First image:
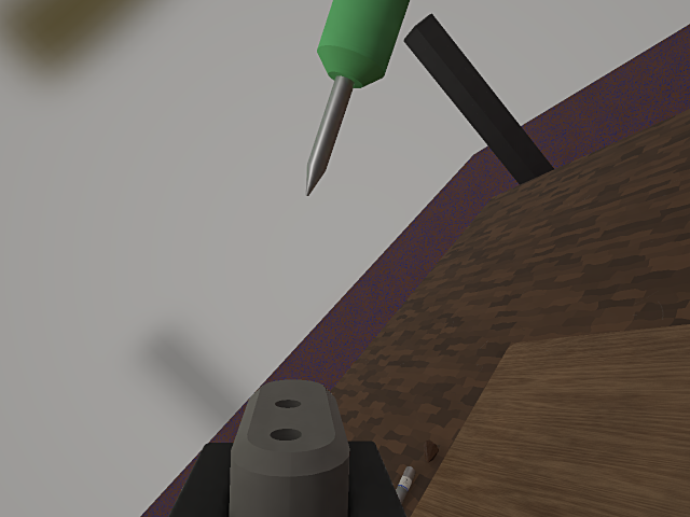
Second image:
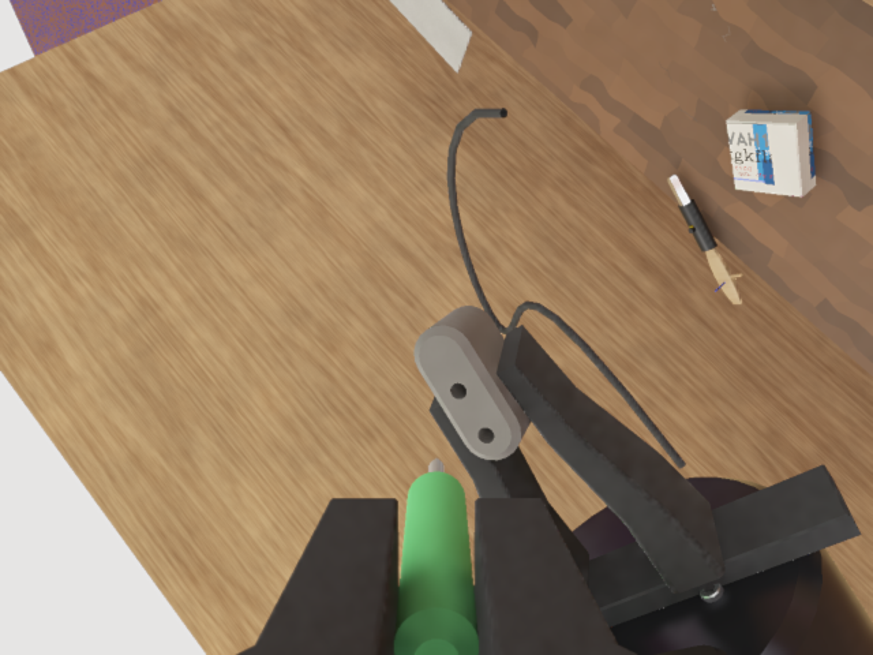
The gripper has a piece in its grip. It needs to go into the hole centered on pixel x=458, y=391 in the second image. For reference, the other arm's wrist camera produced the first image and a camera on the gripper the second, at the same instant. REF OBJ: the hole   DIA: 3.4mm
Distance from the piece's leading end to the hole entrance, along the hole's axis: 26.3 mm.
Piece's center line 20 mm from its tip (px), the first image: (361, 30)
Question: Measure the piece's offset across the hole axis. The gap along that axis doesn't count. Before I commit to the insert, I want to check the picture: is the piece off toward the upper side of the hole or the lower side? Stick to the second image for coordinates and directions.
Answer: It's off toward the lower side in the picture.
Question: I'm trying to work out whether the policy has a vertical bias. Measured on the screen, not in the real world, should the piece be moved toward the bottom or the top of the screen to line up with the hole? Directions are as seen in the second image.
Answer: Top
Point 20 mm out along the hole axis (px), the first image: (292, 249)
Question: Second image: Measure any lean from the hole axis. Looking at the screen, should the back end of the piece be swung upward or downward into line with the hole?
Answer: downward
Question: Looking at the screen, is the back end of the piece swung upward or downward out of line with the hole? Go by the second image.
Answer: upward
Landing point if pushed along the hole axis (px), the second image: (476, 407)
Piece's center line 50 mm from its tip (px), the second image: (436, 638)
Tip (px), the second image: (436, 458)
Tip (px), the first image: (307, 195)
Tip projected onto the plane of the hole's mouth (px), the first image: (300, 415)
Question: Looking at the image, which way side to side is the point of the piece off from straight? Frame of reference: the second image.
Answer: Left
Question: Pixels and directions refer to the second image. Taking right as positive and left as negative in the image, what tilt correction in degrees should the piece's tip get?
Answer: 17.6°
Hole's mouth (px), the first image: (288, 403)
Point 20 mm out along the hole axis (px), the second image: (426, 426)
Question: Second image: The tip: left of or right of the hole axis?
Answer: Right
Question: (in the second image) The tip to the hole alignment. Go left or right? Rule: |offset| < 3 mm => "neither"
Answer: Left
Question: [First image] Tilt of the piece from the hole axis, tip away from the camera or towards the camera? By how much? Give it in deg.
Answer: Away, 7.2 degrees
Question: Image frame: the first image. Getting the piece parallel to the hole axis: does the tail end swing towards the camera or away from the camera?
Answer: Away
